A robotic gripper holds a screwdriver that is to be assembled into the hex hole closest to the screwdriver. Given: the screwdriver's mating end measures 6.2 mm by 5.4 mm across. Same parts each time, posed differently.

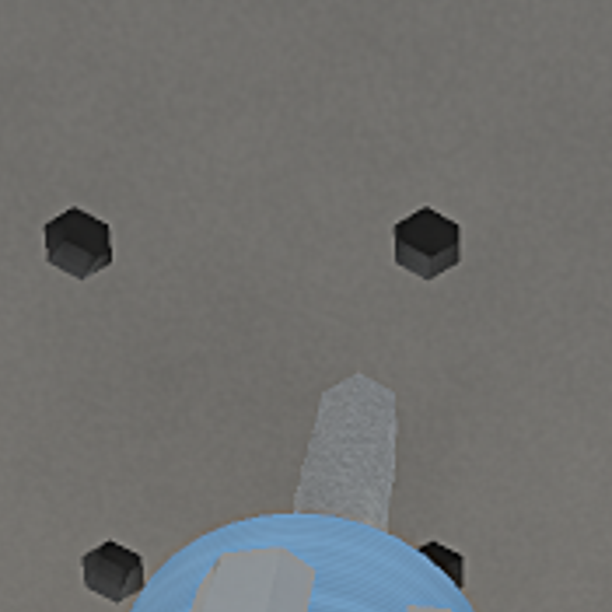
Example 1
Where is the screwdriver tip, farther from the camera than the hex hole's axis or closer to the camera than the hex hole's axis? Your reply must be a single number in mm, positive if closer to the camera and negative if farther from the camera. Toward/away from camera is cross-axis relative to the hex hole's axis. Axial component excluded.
-5.4
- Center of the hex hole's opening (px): (426, 244)
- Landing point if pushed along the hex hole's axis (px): (381, 298)
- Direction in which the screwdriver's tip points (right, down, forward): [0.00, -0.49, 0.87]

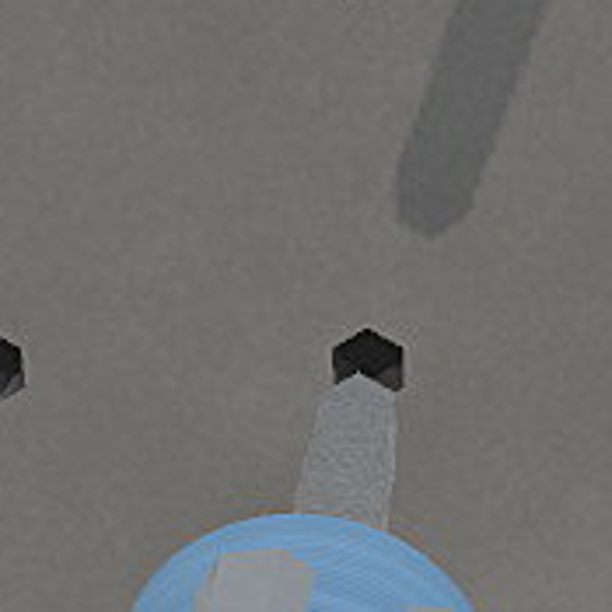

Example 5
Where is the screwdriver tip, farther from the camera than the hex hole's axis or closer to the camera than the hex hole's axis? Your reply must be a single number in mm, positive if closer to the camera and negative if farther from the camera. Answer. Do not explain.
0.0
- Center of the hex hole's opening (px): (368, 367)
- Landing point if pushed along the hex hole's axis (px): (368, 367)
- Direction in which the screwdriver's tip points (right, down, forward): [0.00, -0.49, 0.87]

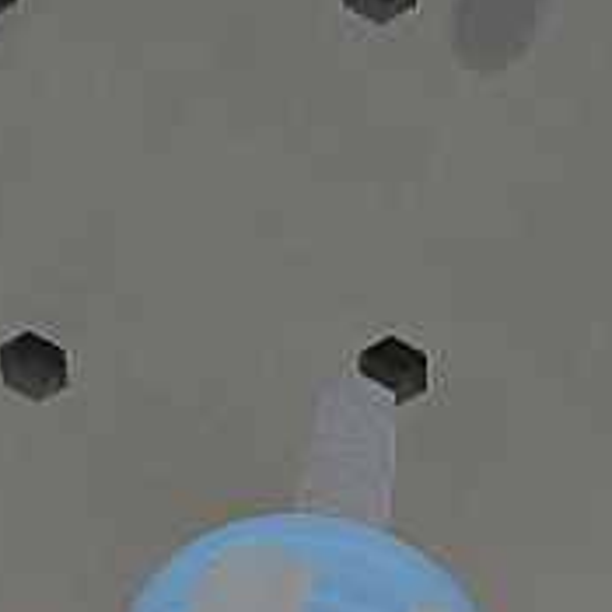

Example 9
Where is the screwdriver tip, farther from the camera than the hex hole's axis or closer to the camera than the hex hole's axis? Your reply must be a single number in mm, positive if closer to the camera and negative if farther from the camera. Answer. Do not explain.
3.9
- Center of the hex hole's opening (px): (392, 372)
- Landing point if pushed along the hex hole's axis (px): (381, 323)
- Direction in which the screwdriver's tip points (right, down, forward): [0.00, -0.49, 0.87]
